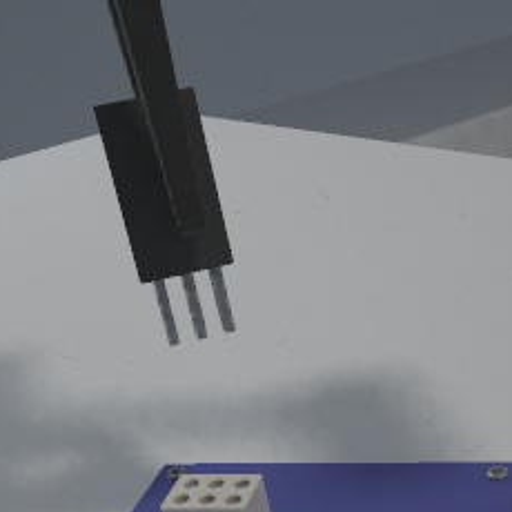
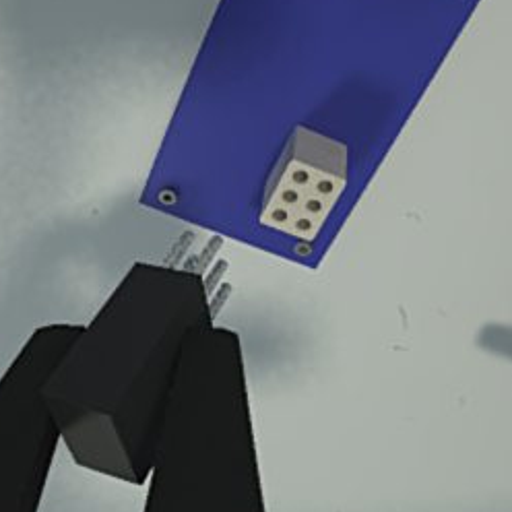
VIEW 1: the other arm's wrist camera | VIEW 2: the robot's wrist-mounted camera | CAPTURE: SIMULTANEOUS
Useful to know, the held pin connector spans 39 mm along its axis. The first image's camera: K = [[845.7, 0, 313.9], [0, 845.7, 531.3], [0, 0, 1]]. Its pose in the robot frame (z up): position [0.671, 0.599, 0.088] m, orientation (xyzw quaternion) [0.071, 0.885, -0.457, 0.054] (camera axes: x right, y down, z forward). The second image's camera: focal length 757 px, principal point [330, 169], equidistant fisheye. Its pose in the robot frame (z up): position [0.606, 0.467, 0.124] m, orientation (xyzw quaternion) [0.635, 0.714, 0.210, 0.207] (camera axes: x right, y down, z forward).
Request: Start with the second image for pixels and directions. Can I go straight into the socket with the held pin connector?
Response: Not yet. Tilt the held pin connector's back end 15° right and 3° toward the camera, pivoting on its tip. Twist it 29° clockwise, as seen from its back end. Move the held pin connector 14.6 mm right and 2.2 mm away from the camera. Then slide it straight in.

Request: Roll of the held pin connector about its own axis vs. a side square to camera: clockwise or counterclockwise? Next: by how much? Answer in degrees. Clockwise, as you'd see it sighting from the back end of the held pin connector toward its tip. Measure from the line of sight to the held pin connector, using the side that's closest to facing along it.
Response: Counterclockwise, 33°
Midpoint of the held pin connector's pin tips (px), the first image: [201, 337]
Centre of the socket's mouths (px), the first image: [211, 490]
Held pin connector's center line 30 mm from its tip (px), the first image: [157, 159]
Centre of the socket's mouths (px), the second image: [302, 201]
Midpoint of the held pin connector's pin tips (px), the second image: [208, 261]
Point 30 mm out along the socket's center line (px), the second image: [291, 313]
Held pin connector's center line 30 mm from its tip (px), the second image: [121, 394]
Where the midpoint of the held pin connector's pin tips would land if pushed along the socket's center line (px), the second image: [228, 179]
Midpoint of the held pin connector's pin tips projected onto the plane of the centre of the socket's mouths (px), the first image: [230, 448]

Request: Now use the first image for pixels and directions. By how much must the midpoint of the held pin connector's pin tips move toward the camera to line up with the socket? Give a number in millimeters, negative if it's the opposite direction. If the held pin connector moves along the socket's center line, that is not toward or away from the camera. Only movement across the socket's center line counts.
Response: 13.8

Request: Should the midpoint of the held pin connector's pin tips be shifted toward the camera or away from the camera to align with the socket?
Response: Toward
